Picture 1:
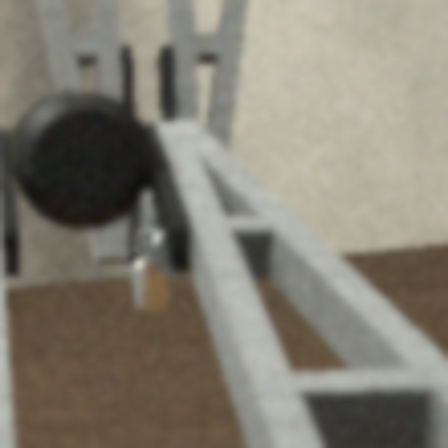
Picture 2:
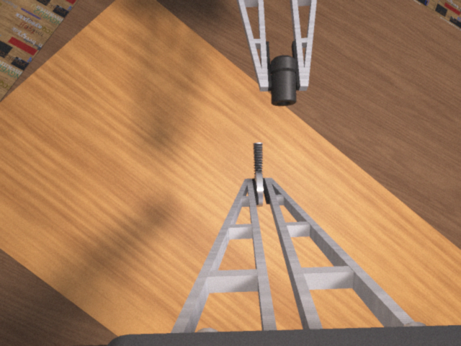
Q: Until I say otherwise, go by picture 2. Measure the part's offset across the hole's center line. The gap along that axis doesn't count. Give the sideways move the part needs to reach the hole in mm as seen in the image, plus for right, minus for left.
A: +14.6 mm
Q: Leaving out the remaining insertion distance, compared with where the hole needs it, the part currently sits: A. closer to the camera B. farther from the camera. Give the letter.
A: B
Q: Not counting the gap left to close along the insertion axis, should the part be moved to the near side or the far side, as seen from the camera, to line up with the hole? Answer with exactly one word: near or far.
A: near
